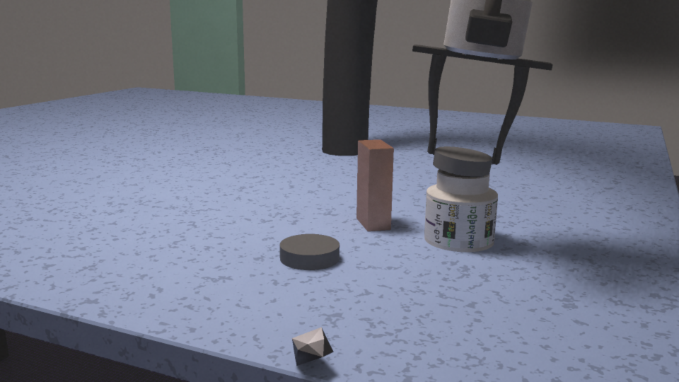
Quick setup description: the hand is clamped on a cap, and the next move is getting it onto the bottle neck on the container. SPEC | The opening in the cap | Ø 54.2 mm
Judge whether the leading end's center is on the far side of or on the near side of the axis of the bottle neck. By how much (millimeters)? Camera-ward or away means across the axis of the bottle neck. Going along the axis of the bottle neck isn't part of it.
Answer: Unclear from this view: probably between 13 mm to the near side and 5 mm to the far side. I'd look again from closer, or from another side.
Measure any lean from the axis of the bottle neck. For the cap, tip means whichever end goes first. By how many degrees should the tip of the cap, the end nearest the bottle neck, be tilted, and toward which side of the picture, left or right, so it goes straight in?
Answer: 6° to the right
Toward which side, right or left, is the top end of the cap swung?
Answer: right
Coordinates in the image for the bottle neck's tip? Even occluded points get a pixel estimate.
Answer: (463, 171)
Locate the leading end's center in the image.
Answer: (461, 168)
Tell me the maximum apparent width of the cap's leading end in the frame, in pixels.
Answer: 58 px
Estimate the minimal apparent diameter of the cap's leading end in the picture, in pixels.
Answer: 13 px
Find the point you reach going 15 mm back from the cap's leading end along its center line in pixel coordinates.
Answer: (463, 153)
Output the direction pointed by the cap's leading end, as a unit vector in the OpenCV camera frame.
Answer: [-0.12, 0.95, 0.29]
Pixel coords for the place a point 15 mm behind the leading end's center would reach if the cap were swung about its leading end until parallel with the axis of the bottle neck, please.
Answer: (462, 153)
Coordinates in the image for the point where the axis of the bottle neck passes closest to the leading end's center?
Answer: (463, 167)
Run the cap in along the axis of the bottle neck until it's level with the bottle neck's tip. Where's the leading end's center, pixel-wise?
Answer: (460, 172)
